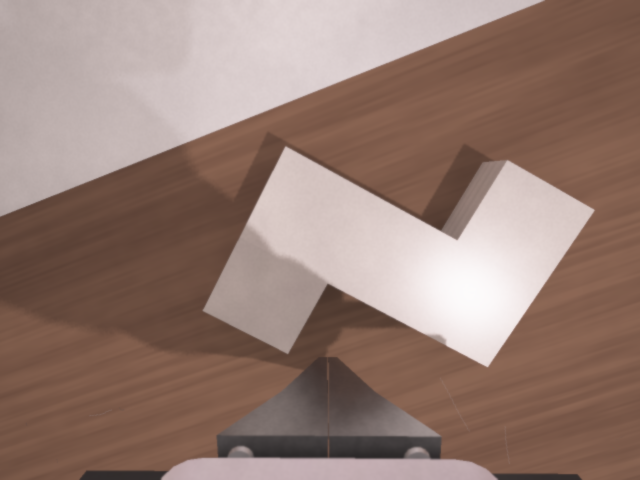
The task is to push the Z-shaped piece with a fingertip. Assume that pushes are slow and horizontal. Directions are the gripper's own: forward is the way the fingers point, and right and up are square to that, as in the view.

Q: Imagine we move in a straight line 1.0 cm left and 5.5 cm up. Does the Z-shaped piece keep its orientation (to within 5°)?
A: No

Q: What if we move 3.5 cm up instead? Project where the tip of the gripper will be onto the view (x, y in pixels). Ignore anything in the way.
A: (327, 273)
